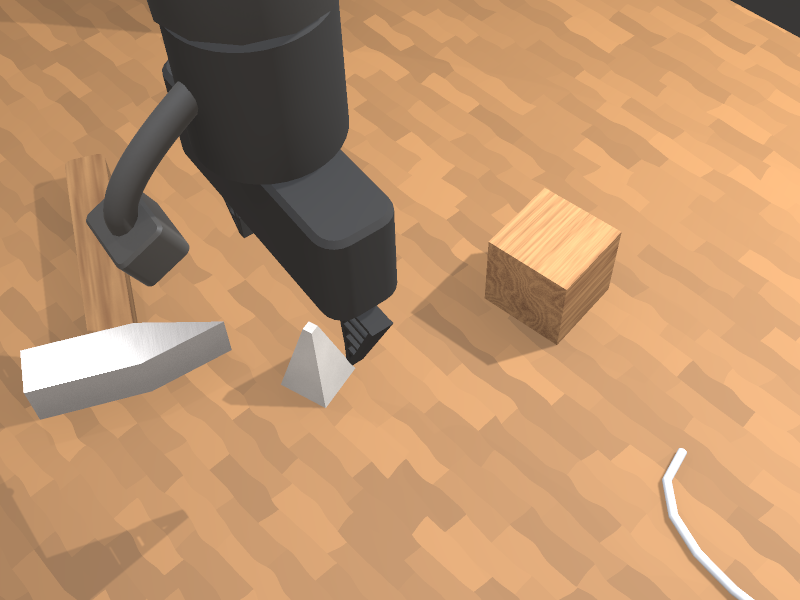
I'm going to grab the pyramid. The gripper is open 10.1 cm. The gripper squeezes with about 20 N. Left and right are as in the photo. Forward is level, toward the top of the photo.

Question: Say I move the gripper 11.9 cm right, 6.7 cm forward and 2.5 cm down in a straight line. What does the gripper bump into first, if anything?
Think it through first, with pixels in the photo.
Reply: Path of the gripper's tip: (298, 292) to (508, 225)
Height above the table: 10.0 cm to 7.5 cm
Nothing is in the way.
Answer: Nothing
